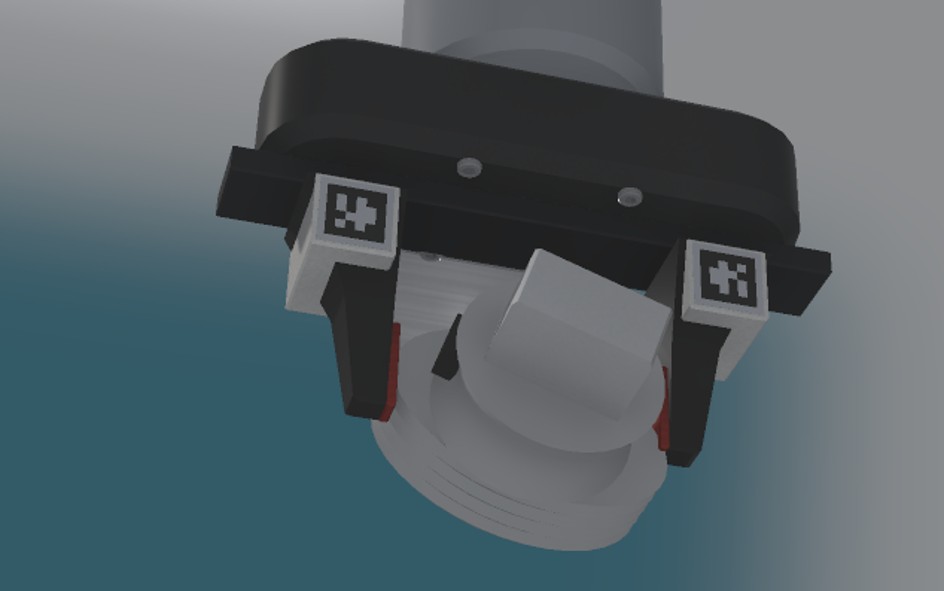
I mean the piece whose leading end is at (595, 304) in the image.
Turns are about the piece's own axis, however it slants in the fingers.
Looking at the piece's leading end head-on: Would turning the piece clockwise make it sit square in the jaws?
No
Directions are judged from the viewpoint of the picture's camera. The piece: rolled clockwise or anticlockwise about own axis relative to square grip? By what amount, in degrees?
18° clockwise
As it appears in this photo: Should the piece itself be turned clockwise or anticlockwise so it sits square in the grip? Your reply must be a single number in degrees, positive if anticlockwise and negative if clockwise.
18
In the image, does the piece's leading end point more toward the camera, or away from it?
Toward
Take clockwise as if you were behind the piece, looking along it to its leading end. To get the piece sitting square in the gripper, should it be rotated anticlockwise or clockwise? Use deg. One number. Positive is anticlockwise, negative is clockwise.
-18
